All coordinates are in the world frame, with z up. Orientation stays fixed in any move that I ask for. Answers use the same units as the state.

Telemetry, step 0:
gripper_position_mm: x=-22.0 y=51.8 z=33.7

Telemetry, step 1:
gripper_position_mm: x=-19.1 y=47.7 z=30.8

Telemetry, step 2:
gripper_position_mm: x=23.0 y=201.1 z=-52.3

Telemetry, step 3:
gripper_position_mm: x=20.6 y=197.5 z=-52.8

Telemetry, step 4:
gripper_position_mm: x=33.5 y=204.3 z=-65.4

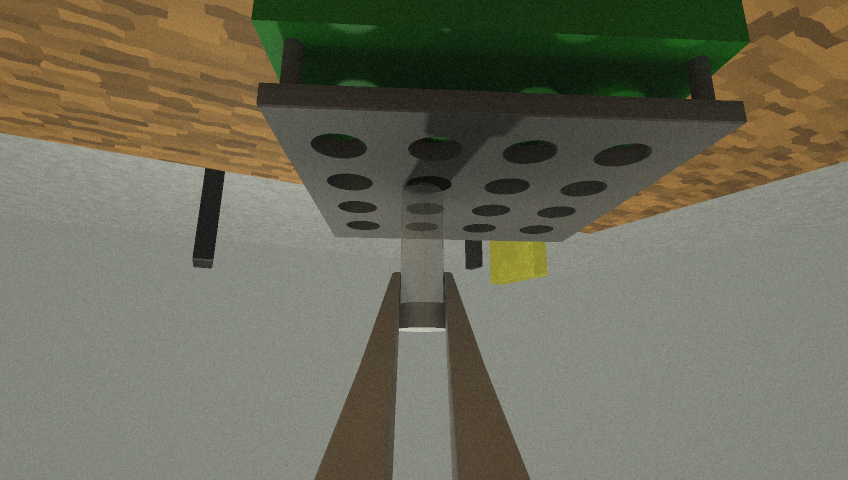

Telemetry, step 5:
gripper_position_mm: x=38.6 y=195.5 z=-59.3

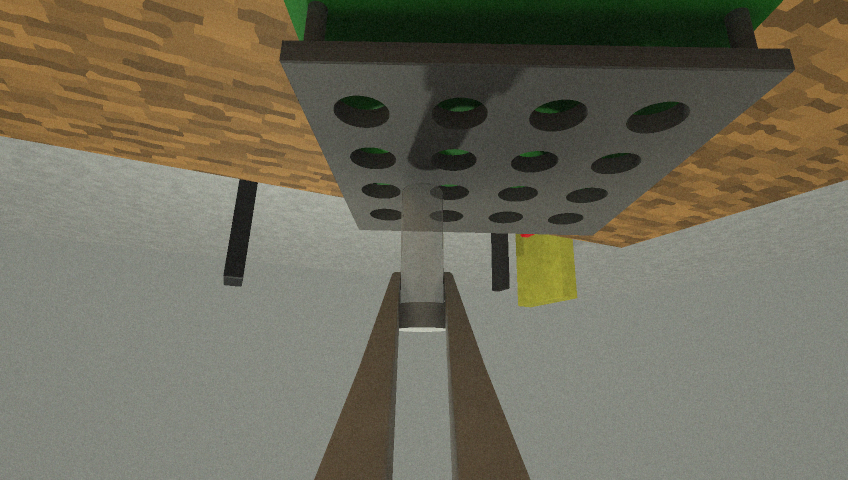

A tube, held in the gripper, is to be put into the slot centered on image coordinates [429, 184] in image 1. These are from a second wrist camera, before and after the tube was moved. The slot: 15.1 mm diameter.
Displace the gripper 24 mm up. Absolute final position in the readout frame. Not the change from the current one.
x=38.6 y=195.5 z=-35.3
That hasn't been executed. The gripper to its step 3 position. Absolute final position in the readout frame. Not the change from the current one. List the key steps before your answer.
Now at x=38.6 y=195.5 z=-59.3
Move by x=-18.0 y=2.0 z=6.5
x: 38.6 - 18.0 = 20.6
y: 195.5 + 2.0 = 197.5
z: -59.3 + 6.5 = -52.8
So: x=20.6 y=197.5 z=-52.8
